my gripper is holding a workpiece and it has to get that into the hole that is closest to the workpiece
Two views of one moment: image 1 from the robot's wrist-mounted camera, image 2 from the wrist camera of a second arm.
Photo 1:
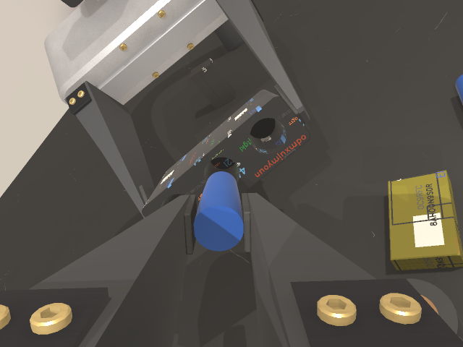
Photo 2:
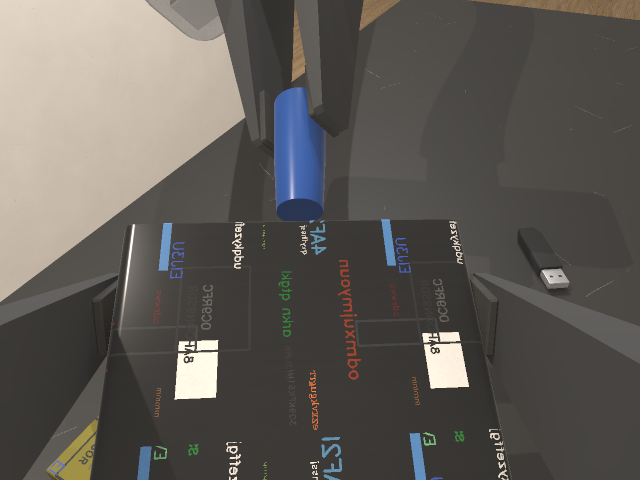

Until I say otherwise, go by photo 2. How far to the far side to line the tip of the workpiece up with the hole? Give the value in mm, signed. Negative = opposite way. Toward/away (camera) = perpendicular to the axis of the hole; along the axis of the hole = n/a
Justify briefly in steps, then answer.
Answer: Photo 2: tip at (299, 211), hole at (296, 241)
Photo 1: tip at (221, 185), hole at (221, 174)
Let g be the gap along the axis, d the offset away from photo 2's camera, and s the offset to the right in photo 2
s ≈ 1.5 mm
In photo 2 it looks 9.4 mm out along the axis: 0.88 g - 0.47 d = 9.4
In photo 1 it looks 5.6 mm out along the axis: 0.27 g + 0.72 d + 0.65 s = 5.6
Solving: g = 11.8 mm, d = 2.0 mm
=> -2.0
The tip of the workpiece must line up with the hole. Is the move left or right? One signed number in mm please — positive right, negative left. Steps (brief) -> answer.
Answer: Tip at (299, 211), hole at (296, 241)
Gap along the axis ≈ 11.7 mm
Pushed straight in, it lands at (301, 244)
Its miss has a component of 4.9 px right
Scale that way ≈ 3.3 px/mm
Offset = 4.9 / 3.3 = 1.5 mm
=> -1.5
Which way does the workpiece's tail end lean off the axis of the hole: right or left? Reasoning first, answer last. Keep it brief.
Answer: Tip at (299, 211)
30 mm back along its center line: (299, 139)
If it were straight, that would be at (296, 137)
The difference has a component of 3.2 px right
At about 2.9 px/mm, that's 3.2 / 2.9 = 1.1 mm
Its tail end leans asin(1.1 / 30) = 2° that way, so its tip points left
=> Right
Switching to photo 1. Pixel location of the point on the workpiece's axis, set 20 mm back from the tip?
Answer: (220, 201)
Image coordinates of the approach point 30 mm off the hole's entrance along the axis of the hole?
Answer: (220, 192)
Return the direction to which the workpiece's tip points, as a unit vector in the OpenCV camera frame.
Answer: [0.01, -0.31, 0.95]
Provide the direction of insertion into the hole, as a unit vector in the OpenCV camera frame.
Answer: [0.00, -0.26, 0.97]
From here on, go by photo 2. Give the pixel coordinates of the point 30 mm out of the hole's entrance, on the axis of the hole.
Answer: (293, 161)
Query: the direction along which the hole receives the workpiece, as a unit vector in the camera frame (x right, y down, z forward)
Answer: [0.05, 0.88, -0.47]
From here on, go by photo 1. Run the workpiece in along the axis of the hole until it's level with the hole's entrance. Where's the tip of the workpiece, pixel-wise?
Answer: (222, 179)
